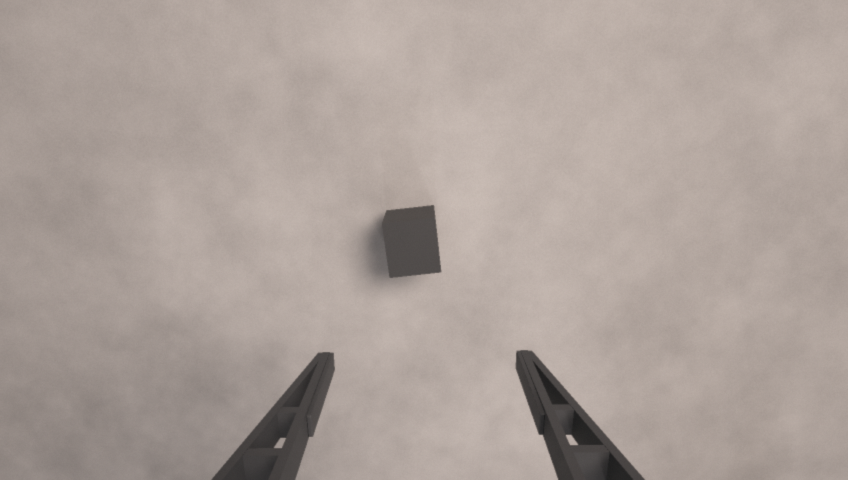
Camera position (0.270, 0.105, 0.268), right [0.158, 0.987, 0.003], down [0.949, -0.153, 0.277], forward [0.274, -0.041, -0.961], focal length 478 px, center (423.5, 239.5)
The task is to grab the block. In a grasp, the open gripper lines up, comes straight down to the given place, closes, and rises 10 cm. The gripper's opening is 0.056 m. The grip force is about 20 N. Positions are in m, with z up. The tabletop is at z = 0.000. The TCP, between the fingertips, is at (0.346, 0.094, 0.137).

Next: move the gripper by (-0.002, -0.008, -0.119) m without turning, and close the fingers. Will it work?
Yes

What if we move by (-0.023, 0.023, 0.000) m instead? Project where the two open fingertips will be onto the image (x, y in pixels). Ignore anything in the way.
(395, 279) and (585, 277)

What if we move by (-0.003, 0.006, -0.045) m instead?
(367, 293) and (508, 291)

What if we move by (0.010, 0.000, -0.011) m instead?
(346, 369) and (512, 367)

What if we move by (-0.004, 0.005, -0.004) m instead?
(349, 339) and (527, 337)

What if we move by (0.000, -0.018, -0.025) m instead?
(296, 332) and (452, 331)

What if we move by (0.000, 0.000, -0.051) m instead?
(356, 296) and (492, 295)

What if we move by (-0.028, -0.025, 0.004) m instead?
(226, 295) and (421, 293)

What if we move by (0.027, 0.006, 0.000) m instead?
(371, 432) and (544, 430)
